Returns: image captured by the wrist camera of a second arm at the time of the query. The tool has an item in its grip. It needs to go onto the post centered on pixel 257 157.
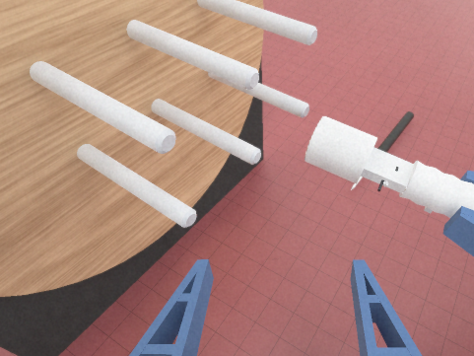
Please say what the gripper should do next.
Tilt the item's tail end 2° down in the image and 11° towards the camera, pivoting on its leading end. Shift the item 14.8 mm down in the image and 6.5 mm towards the camera. Then push it straight on.
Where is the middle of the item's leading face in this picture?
x=314, y=138
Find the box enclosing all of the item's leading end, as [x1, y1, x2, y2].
[304, 115, 324, 161]
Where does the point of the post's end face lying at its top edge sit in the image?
x=260, y=152
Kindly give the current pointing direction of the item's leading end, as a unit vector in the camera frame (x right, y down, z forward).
[-0.90, -0.41, 0.16]
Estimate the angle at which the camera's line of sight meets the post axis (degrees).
64
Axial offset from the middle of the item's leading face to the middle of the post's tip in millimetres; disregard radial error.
13.9 mm
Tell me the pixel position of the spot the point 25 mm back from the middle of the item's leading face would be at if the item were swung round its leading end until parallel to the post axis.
x=379, y=168
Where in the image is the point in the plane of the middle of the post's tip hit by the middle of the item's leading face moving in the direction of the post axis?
x=282, y=123
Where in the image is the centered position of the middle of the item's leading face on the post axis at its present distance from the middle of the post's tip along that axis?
x=290, y=174
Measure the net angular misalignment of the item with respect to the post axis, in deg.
11
